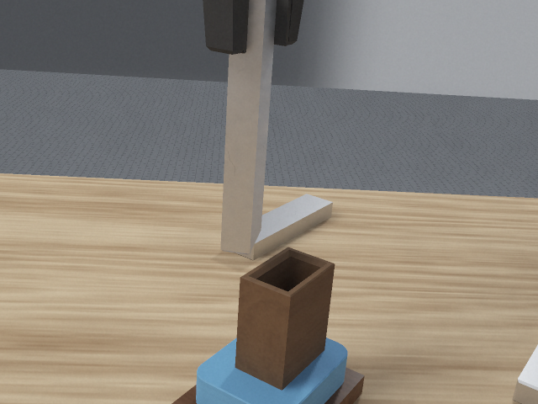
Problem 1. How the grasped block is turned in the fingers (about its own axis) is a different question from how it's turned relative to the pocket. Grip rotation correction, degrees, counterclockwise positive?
-23°
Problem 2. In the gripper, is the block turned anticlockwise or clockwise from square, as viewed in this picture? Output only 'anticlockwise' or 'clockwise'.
anticlockwise
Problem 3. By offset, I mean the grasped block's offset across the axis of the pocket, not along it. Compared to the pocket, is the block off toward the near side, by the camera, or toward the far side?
Toward the far side, 9 mm.
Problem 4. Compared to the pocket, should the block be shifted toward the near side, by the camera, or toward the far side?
Toward the near side, 9 mm.
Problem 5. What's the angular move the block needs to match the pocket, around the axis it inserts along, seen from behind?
23 degrees clockwise
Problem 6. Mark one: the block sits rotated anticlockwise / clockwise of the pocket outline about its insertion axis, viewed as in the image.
anticlockwise
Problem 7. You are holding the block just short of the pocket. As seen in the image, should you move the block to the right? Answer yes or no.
Yes
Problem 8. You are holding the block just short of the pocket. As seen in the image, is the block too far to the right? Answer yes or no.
No
